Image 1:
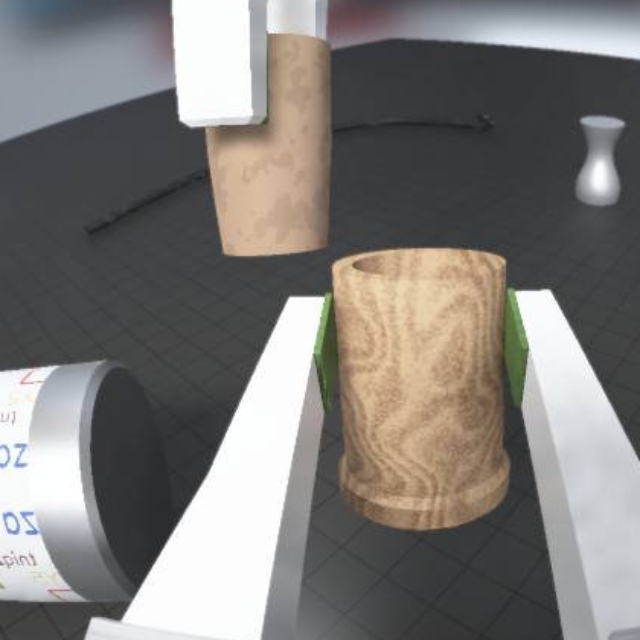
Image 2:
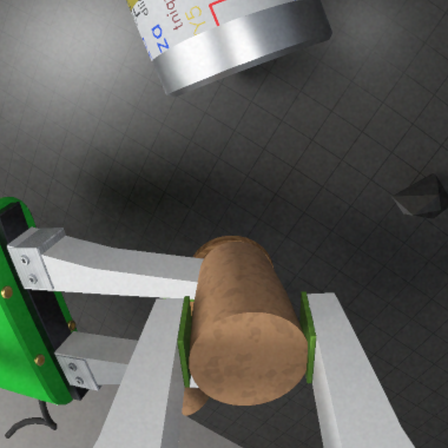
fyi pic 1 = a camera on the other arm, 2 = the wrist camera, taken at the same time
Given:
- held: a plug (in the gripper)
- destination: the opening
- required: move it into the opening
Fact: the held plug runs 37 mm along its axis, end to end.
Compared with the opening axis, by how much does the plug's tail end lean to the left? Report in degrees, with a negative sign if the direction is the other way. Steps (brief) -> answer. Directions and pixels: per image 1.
Tip at [275, 248]
20 mm back along its center line: [269, 141]
If it were straight, that would be at [270, 141]
The difference has a component of 1.8 px to the left
At about 5.33 px/mm, that's 1.8 / 5.33 = 0.3 mm
Its tail end leans asin(0.3 / 20) = 1° that way, so its tip points to the right
Answer: 1

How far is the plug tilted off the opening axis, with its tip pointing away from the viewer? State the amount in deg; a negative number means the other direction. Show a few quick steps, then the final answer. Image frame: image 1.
If it were straight, the plug would be seen about 81° from end-on
It's seen about 84° from end-on
Its tail end leans 84 - 81 = 3° away from the viewer, so its tip points toward the viewer
Answer: -3

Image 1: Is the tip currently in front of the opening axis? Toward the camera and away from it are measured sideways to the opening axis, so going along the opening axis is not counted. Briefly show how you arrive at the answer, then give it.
Image 1: tip at [275, 248], opening at [418, 262]
Image 2: tip at [235, 274], opening at [235, 346]
Let g be the gap along the axis, d the offset away from image 1's camera, and s the offset to the right in image 1
s ≈ -25.9 mm
In image 1 it looks 3.2 mm out along the axis: 0.98 g + 0.18 d + 0.02 s = 3.2
In image 2 it looks 1.2 mm across the axis (right is positive): 0.97 d + 0.25 s = 1.2
Solving: g = 2.3 mm, d = 7.9 mm
Answer: no
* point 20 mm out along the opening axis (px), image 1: [415, 147]
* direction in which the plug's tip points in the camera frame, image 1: [0.05, 0.99, 0.11]
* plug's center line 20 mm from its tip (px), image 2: [242, 315]
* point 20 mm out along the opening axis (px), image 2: [238, 391]
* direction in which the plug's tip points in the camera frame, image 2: [-0.10, -0.44, 0.89]
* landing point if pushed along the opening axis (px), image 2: [235, 270]
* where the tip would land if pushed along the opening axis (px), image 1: [276, 261]

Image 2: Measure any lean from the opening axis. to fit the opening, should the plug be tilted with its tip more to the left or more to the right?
right

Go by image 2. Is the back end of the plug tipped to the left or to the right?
right
